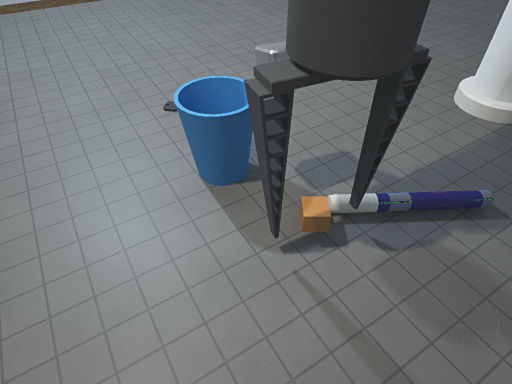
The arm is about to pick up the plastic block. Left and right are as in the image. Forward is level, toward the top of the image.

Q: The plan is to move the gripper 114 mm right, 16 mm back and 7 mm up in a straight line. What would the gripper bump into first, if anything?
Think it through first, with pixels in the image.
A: Path of the gripper's tip: (315, 219) to (476, 229)
Height above the table: 23 mm to 30 mm
Nothing is in the way.
Answer: Nothing
